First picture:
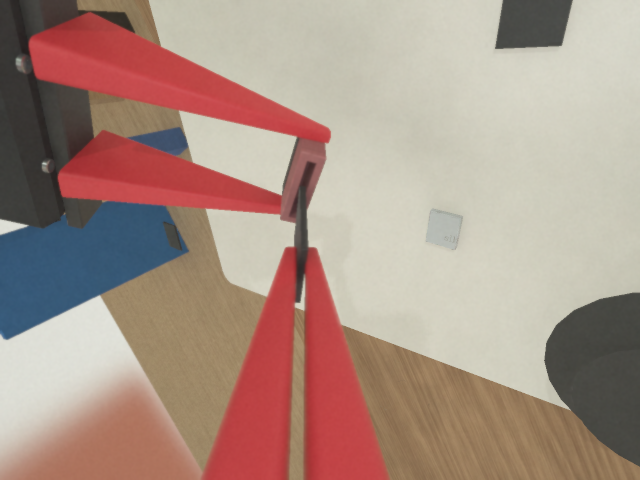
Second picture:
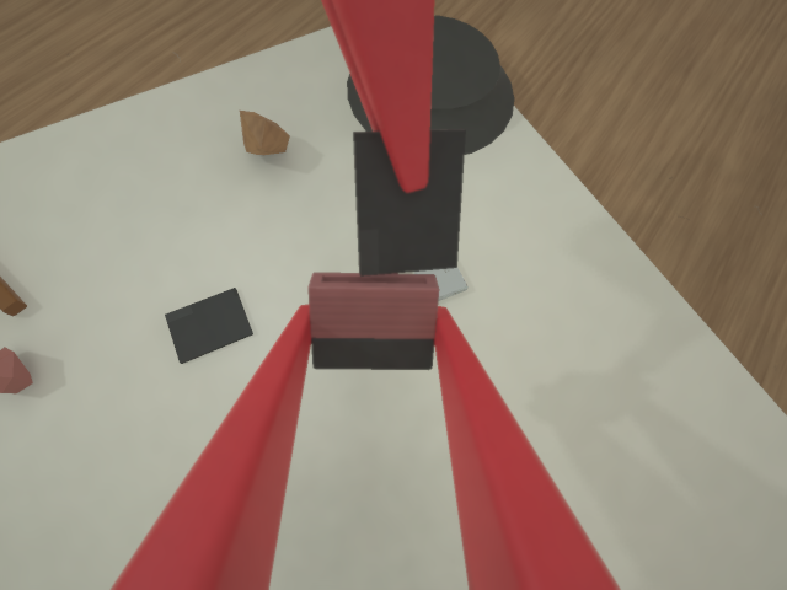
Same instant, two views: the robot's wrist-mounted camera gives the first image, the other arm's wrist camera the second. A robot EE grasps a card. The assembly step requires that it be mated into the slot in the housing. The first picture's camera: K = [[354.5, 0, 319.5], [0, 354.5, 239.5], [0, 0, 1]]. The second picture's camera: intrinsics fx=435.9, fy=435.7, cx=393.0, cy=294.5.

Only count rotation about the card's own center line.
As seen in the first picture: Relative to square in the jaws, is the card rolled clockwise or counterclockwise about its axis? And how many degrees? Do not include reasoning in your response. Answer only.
Clockwise, 5 degrees
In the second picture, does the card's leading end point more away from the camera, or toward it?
Away
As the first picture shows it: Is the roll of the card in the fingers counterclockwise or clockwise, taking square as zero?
Clockwise
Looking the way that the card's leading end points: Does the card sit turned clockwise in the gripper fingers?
Yes
